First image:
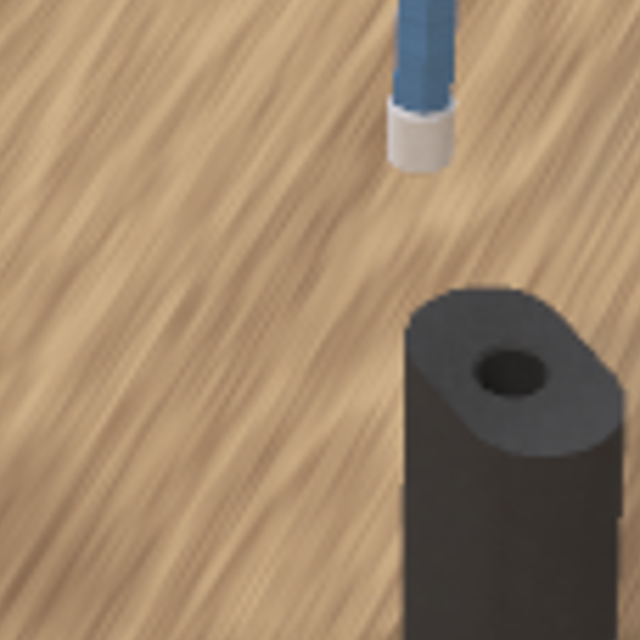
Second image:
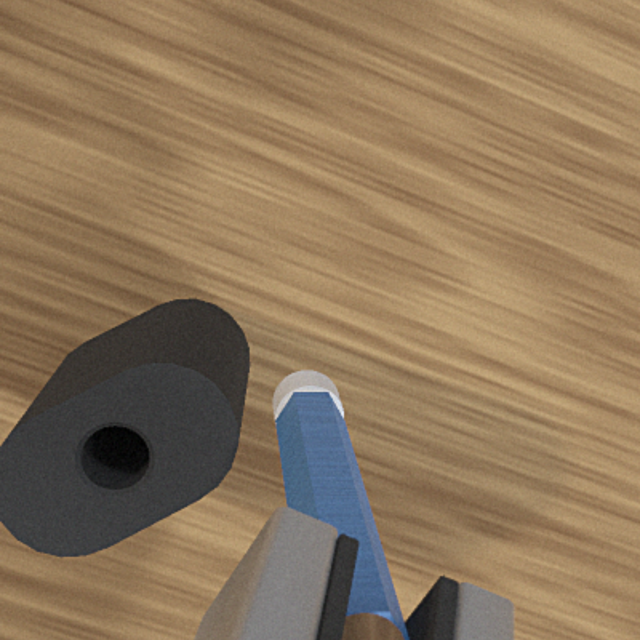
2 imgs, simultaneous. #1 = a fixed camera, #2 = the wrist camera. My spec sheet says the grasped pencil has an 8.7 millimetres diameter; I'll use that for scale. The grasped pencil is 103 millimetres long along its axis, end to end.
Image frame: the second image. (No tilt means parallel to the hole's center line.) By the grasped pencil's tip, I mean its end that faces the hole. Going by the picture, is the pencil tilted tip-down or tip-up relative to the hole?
tip-up

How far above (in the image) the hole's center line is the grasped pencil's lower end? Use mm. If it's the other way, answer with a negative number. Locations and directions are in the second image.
10.4

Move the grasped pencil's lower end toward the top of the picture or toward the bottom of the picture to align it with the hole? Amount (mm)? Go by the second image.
10.4 mm down

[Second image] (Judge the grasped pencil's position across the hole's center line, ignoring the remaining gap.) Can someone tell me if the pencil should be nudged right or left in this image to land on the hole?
It should be nudged left.

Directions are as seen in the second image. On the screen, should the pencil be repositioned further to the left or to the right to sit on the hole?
It should be repositioned further to the left.

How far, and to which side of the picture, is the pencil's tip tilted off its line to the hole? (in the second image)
3° to the left

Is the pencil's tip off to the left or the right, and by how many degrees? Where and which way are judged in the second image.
The left, 3°

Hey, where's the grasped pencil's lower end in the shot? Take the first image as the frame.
(419, 160)

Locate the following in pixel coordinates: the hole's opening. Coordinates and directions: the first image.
(512, 369)

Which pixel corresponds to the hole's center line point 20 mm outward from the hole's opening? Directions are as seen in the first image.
(515, 250)

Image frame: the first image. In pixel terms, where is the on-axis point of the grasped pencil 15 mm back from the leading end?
(424, 66)

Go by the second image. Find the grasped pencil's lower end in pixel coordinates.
(305, 399)

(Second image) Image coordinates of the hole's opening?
(114, 459)

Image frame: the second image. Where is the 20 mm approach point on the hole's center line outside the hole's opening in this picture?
(96, 500)

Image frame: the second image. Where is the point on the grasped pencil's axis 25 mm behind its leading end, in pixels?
(317, 454)

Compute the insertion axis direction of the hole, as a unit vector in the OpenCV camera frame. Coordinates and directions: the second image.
[-0.21, -0.16, 0.96]

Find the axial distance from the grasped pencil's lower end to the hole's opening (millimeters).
13.7

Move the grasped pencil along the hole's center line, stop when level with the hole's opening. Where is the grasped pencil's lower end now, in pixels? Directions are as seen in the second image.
(305, 378)

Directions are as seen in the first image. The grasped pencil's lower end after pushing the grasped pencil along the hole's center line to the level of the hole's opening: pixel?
(418, 240)

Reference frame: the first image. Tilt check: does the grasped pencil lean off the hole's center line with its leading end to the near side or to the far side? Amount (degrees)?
3° to the near side

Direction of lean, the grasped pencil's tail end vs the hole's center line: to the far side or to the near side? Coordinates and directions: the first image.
Far side
